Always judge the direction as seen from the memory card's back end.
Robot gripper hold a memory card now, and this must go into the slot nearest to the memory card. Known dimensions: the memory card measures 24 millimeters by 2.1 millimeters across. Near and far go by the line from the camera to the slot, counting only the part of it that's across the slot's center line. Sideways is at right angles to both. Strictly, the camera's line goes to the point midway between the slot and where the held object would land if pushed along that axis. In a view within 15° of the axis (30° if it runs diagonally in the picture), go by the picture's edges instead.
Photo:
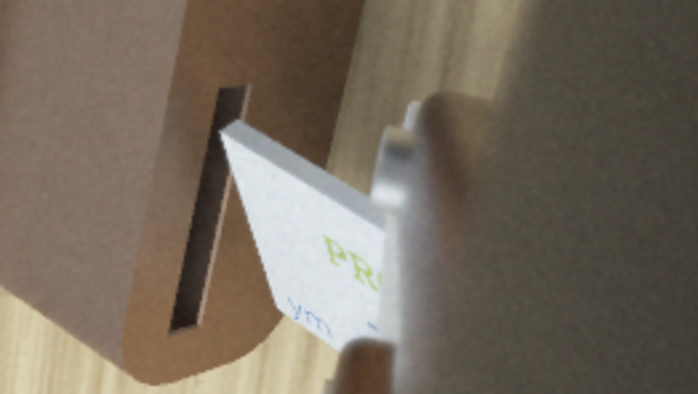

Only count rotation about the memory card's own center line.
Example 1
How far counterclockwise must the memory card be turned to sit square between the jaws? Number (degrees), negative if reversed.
-32
